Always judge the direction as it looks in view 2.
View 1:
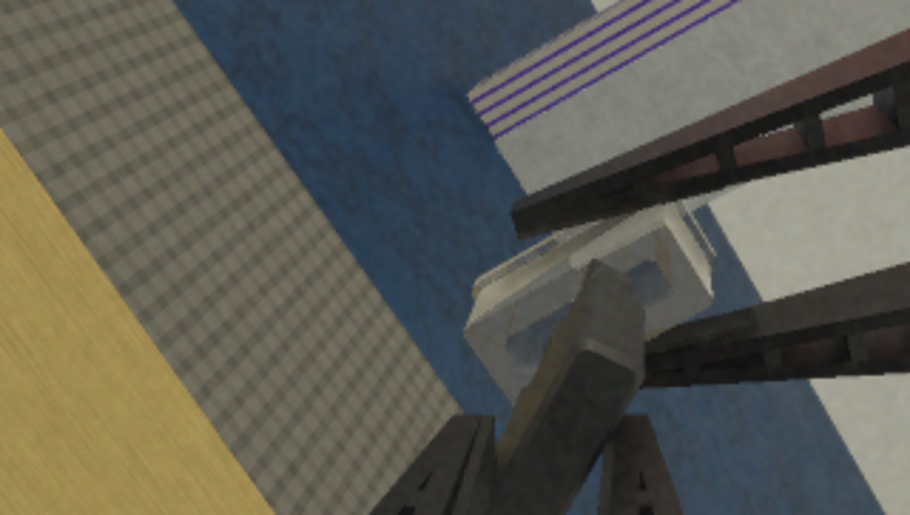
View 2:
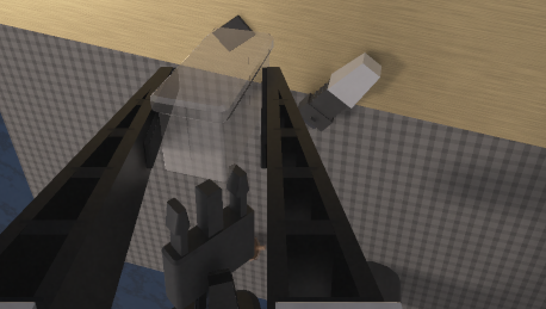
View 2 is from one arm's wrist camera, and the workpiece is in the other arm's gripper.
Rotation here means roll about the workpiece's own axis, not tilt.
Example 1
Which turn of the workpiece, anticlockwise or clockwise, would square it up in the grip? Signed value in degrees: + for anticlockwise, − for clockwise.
-29
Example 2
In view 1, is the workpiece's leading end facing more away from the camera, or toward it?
away
